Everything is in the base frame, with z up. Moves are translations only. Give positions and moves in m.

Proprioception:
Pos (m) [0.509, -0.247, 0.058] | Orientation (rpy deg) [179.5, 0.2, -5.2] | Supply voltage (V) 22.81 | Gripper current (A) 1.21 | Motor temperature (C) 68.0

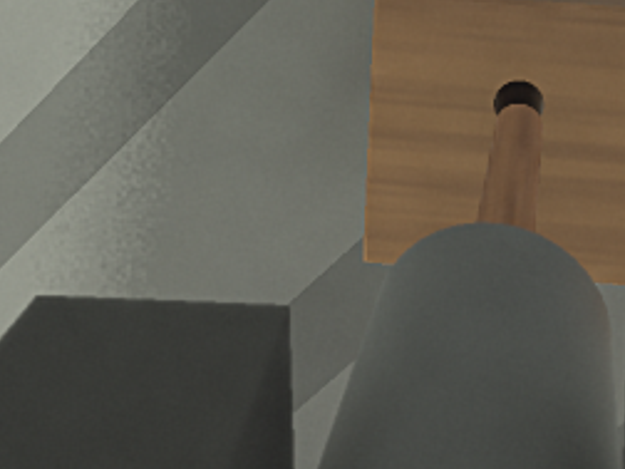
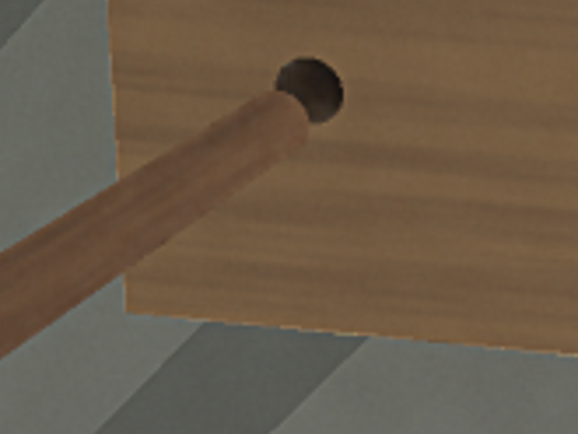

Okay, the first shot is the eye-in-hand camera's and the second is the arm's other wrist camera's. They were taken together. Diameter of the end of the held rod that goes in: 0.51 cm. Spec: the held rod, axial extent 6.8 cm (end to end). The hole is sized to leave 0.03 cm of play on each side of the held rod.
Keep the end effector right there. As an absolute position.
[0.509, -0.247, 0.058]
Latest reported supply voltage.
22.81 V
